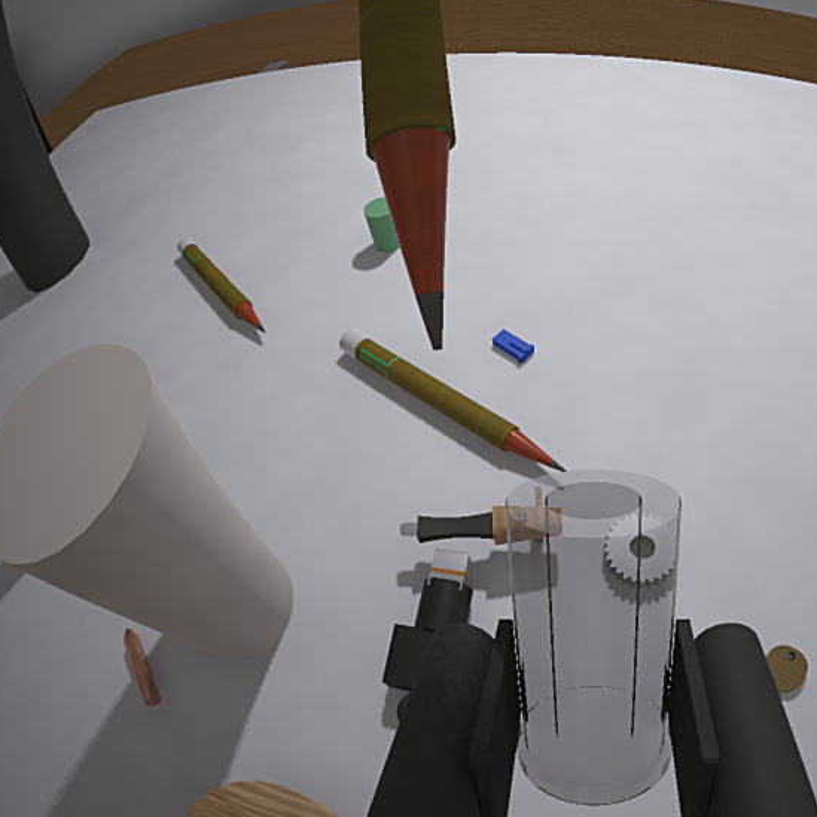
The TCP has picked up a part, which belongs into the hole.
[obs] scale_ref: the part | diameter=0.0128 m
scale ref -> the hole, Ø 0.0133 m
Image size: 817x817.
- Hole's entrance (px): [593, 499]
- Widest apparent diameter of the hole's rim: 97 px
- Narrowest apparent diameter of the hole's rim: 37 px
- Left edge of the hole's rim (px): [545, 501]
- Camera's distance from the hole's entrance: 8.2 cm
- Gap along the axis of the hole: 21.0 mm
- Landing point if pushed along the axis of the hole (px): [449, 499]
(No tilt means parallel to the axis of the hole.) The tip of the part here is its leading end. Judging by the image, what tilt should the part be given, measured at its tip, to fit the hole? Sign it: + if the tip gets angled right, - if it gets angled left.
-8°
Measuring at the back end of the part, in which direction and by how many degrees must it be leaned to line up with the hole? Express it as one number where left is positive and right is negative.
-8°
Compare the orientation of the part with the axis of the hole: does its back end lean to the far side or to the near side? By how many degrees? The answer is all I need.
Far side, 15 deg
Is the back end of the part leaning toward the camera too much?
No
